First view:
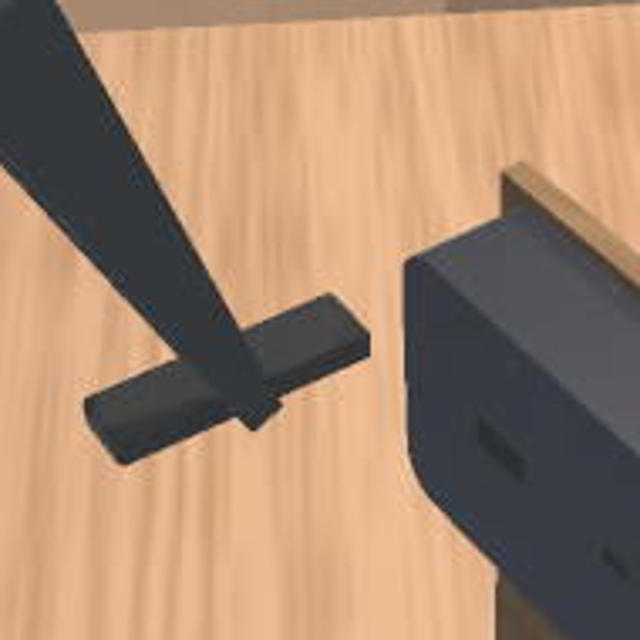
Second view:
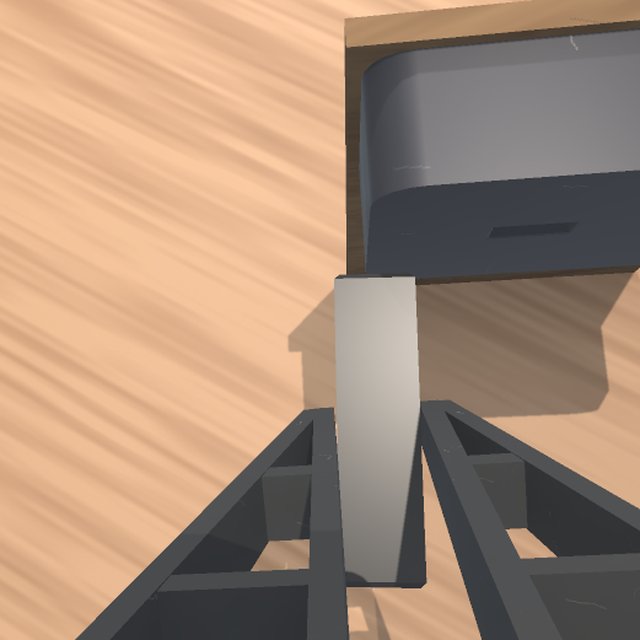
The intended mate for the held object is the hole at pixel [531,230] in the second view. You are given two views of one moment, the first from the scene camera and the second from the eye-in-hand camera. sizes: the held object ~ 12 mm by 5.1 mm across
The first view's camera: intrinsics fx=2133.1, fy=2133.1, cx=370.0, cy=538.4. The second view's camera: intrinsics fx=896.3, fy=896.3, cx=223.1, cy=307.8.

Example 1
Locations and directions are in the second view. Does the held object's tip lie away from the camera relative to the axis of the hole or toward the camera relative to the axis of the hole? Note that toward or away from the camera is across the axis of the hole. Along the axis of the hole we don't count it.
toward
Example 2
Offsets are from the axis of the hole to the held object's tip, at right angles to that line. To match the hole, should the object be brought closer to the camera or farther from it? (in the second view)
Farther
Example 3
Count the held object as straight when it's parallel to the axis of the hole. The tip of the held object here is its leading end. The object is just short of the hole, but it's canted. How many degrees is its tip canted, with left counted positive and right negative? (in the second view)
-2.2°
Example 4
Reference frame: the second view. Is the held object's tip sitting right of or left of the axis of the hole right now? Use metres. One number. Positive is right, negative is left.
-0.025
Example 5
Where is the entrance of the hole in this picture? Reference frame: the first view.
(499, 451)
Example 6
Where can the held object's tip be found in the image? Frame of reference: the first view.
(353, 322)
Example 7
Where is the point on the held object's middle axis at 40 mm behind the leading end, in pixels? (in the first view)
(131, 420)
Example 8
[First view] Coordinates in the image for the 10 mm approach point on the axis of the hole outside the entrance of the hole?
(447, 477)
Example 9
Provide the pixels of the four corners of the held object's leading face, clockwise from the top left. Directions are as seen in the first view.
(336, 296), (370, 332), (371, 348), (337, 313)
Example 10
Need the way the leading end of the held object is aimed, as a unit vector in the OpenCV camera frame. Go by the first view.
[0.85, -0.41, 0.33]
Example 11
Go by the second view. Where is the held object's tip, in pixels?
(373, 276)
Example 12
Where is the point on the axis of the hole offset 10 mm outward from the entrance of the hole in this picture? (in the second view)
(538, 289)
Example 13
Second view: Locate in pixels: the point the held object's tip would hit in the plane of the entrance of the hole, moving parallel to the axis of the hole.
(369, 217)
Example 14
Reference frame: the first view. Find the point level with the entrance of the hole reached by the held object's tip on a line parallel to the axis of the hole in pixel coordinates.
(402, 300)
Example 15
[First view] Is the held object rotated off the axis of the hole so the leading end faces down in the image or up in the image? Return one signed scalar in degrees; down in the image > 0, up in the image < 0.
1.1
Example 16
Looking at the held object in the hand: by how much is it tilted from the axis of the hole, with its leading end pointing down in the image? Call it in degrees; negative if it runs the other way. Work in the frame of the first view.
1.1
